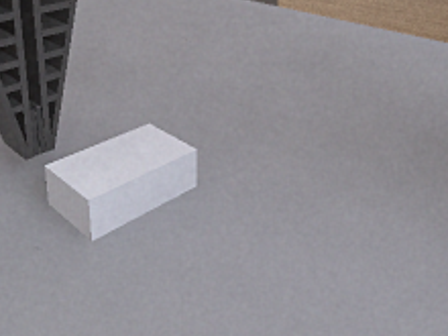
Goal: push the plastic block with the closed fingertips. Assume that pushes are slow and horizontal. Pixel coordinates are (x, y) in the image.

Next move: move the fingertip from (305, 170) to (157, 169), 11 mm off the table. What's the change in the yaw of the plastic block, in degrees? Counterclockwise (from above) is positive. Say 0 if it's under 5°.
13
